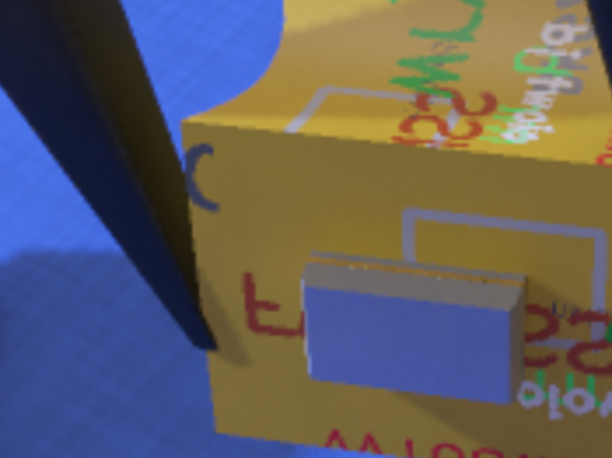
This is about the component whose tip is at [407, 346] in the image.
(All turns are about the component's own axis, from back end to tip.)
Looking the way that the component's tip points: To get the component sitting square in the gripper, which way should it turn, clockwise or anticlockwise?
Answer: Clockwise
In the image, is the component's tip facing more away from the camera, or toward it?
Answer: Toward
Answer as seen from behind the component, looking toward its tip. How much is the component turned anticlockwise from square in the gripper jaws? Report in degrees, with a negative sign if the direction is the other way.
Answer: 17
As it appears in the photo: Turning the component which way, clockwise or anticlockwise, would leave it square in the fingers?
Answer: Anticlockwise
